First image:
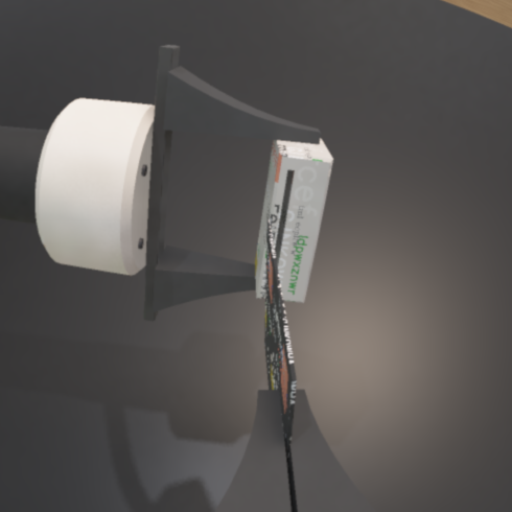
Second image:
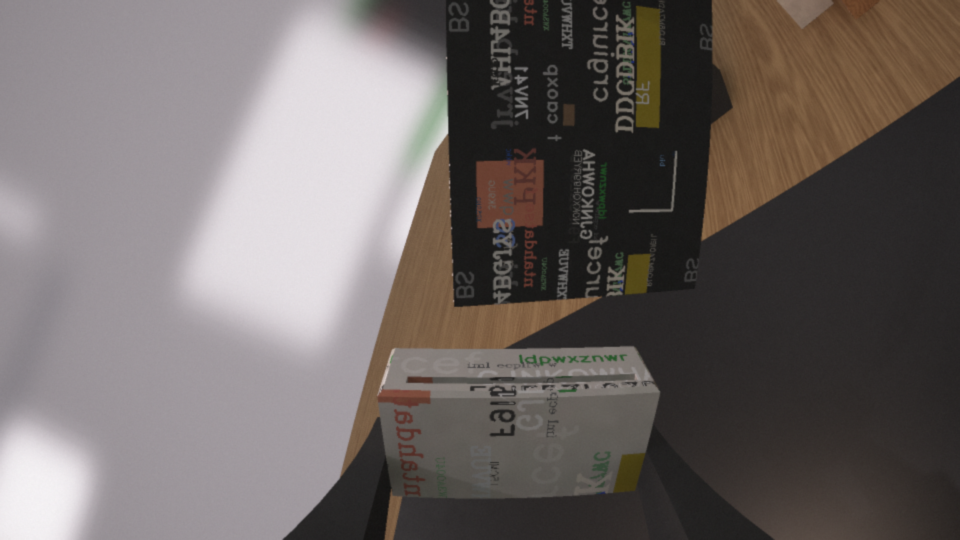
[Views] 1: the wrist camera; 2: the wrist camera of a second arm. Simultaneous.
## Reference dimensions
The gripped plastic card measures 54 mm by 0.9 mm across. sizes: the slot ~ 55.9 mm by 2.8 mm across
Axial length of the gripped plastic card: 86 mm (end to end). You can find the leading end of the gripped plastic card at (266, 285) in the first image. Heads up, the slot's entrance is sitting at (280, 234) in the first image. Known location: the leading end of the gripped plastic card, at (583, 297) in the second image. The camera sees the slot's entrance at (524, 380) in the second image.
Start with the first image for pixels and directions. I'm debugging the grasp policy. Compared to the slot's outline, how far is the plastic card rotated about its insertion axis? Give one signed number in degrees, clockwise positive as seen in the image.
-7°

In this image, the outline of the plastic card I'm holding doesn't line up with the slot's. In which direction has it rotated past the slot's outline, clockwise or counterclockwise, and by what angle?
Counterclockwise, 7°.

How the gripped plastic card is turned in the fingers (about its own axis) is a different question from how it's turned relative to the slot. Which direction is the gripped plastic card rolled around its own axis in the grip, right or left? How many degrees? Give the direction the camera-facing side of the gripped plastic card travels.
0°

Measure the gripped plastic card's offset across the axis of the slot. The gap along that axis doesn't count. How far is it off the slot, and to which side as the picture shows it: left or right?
8 mm to the left

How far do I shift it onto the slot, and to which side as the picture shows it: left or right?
8 mm to the right

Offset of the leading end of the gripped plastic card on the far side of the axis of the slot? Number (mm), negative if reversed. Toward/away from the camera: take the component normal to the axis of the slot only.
10

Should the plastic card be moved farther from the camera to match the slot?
No

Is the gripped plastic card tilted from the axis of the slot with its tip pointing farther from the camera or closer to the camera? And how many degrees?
1° farther

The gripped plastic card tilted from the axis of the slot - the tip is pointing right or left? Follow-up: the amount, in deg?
1° left

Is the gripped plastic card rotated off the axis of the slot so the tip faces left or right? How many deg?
1° left
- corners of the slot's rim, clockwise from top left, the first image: (287, 169), (294, 170), (273, 292), (267, 291)
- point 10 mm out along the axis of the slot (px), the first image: (282, 245)
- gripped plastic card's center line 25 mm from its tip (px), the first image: (271, 322)
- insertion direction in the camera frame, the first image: [0.03, -0.41, 0.91]
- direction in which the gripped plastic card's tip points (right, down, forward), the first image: [0.00, -0.40, 0.92]
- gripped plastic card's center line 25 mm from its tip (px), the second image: (590, 177)
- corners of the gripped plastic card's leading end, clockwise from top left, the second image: (460, 305), (687, 288), (689, 289), (461, 307)
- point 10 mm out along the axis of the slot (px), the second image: (526, 343)
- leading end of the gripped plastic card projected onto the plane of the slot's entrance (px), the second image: (574, 391)
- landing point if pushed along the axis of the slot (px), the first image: (264, 256)

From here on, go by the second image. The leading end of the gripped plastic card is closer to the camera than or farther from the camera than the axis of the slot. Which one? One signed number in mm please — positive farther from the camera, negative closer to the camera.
-3

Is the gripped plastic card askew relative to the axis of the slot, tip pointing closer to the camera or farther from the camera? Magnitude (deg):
1° closer

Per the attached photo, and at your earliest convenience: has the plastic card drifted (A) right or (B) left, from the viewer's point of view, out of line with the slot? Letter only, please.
A

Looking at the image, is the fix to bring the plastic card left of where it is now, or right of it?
The fix is to bring it left.

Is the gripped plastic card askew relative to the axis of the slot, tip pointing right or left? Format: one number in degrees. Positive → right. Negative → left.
1
